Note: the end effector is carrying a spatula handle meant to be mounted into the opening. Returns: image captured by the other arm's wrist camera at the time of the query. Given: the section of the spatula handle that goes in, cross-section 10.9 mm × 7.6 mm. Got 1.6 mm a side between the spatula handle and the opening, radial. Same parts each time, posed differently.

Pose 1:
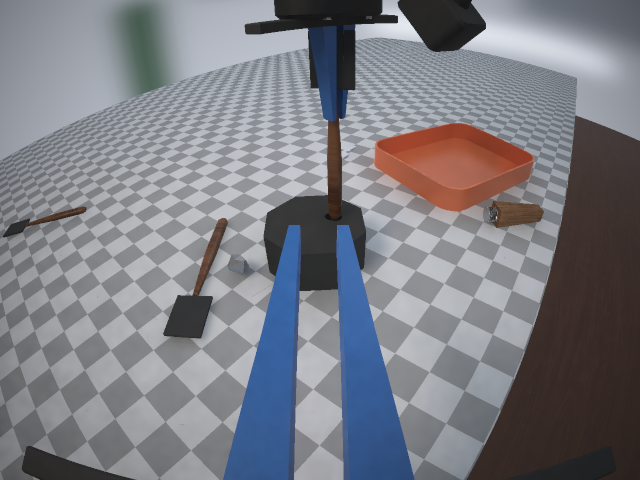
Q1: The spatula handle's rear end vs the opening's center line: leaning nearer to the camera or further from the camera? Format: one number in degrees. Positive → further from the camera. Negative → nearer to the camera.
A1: 0
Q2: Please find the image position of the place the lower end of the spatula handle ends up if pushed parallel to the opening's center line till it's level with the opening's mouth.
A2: (335, 217)
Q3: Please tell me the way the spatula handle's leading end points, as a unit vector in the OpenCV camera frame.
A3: [0.04, 0.78, 0.63]
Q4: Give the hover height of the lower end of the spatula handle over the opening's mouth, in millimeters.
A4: 0.2 mm

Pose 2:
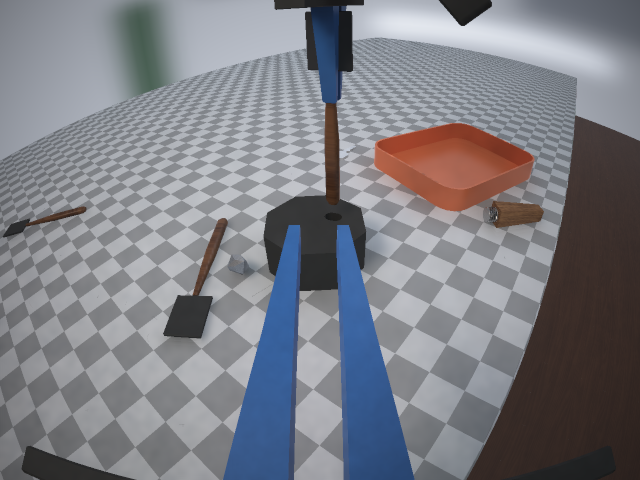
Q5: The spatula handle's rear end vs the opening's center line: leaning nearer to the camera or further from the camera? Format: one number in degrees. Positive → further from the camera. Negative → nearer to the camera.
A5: 0
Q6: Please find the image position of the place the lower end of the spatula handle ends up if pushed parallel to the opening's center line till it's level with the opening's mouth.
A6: (333, 216)
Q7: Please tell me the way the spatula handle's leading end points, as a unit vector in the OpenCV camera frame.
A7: [0.04, 0.78, 0.63]
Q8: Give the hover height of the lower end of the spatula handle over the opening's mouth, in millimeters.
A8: 12.6 mm

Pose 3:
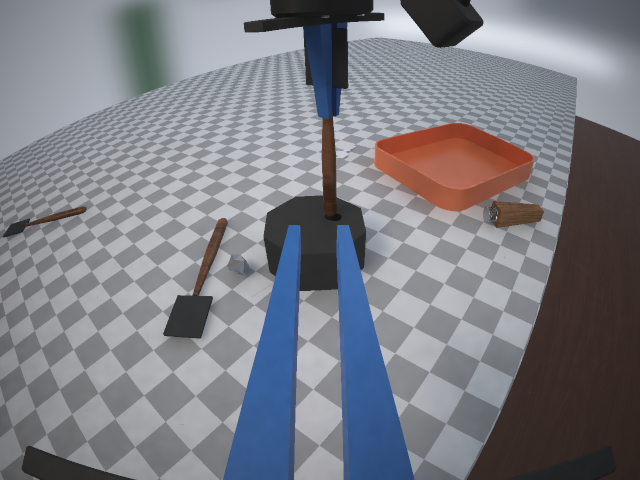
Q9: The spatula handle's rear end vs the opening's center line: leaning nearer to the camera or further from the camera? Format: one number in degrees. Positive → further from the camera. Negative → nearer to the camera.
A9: 0
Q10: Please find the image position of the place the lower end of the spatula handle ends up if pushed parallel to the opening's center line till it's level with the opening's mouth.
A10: (330, 216)
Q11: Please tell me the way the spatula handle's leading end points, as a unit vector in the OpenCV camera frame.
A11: [0.04, 0.78, 0.63]
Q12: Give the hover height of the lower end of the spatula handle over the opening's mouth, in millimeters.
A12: 1.4 mm

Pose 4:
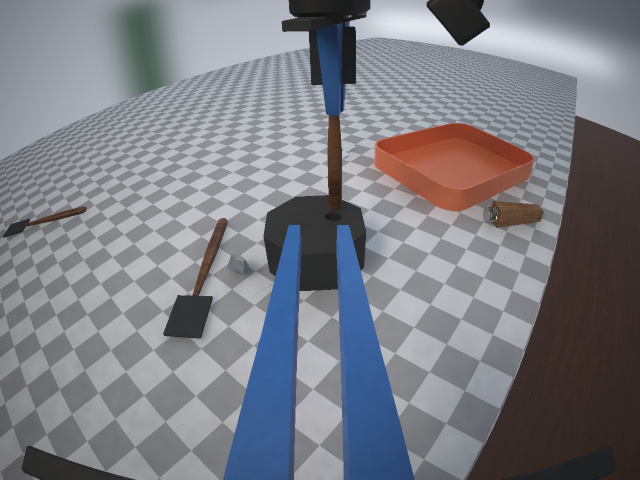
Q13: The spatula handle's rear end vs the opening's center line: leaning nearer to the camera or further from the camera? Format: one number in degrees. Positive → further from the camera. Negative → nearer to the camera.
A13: -1
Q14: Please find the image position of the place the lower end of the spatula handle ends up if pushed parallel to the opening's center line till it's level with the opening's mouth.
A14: (335, 210)
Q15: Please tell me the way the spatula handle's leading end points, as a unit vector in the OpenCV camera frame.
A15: [0.04, 0.76, 0.64]
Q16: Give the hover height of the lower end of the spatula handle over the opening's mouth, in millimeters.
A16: 1.7 mm

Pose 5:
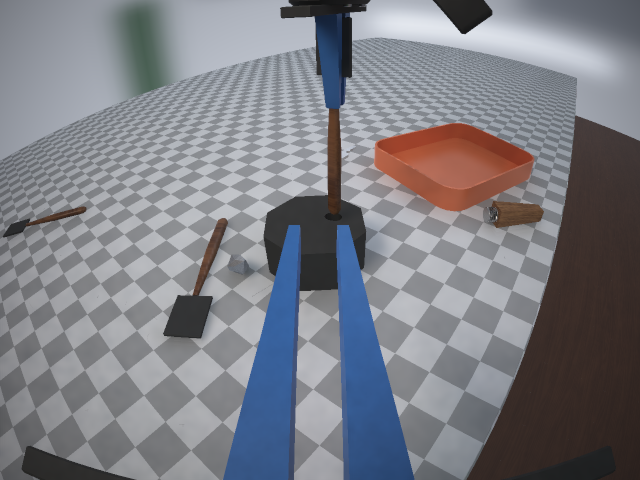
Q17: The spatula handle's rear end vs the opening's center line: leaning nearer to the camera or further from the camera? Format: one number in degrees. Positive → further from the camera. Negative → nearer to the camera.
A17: 7
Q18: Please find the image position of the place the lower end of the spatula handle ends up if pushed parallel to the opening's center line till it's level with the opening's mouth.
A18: (334, 221)
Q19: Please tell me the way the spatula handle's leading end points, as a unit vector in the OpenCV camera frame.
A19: [0.02, 0.85, 0.53]
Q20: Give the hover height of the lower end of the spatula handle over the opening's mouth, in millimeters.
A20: 8.3 mm

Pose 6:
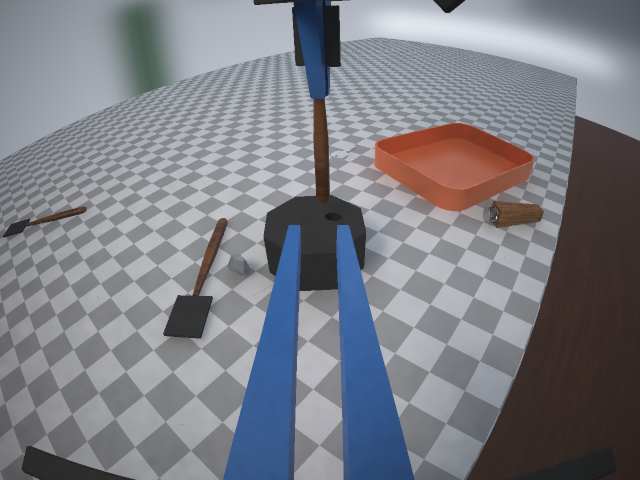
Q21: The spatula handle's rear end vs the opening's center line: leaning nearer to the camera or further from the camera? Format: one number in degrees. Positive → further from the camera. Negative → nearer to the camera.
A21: 0
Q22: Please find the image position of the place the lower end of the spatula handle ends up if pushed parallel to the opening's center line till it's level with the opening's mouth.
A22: (323, 218)
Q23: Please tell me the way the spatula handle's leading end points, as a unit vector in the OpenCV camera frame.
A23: [0.04, 0.78, 0.63]
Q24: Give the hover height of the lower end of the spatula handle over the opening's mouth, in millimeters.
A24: 16.3 mm

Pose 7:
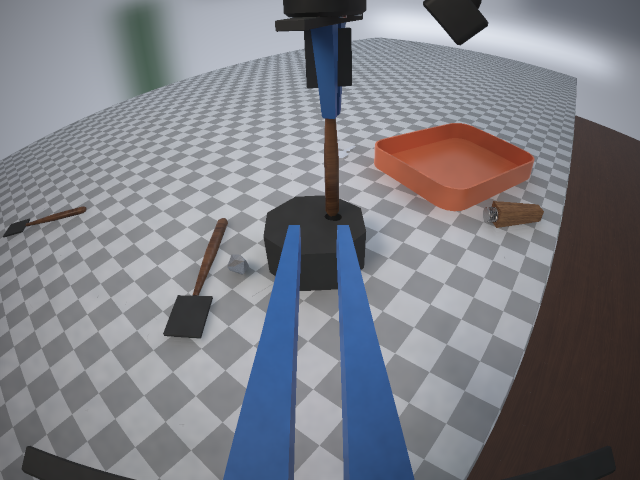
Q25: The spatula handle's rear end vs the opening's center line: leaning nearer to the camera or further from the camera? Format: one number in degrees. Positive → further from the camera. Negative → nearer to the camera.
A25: 0
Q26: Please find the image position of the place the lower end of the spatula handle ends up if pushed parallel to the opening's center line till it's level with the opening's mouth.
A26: (332, 215)
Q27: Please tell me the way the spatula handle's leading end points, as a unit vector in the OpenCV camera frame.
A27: [0.04, 0.78, 0.63]
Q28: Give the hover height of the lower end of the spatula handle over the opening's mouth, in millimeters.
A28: 1.1 mm

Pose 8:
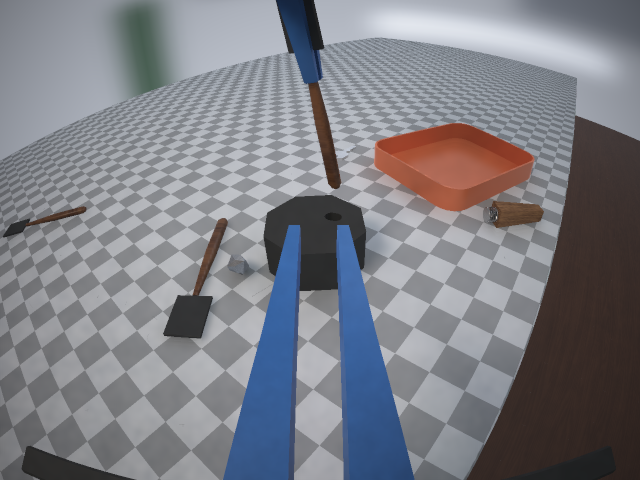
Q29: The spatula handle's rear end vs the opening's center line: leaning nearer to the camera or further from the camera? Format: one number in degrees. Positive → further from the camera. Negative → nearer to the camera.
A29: 2
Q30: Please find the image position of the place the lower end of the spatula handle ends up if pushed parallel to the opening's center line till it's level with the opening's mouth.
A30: (336, 216)
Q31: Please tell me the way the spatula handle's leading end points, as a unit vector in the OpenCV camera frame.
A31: [0.20, 0.79, 0.58]
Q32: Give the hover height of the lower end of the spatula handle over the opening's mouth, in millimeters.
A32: 27.3 mm
